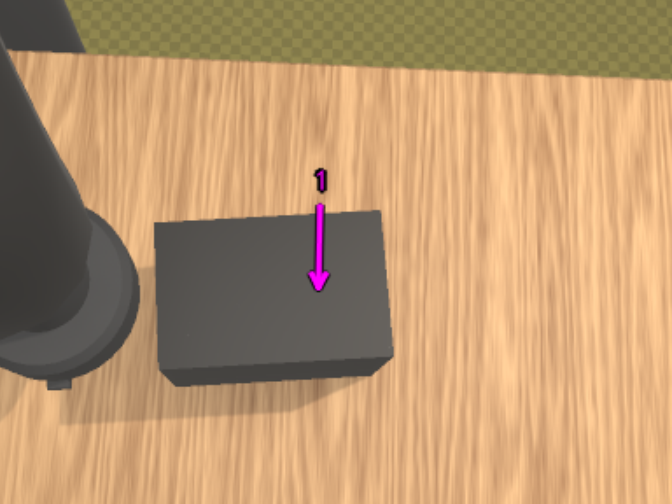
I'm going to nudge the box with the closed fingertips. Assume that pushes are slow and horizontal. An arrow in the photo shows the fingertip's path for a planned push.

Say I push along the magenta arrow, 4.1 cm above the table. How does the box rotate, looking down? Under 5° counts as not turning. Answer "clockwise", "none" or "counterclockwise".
clockwise
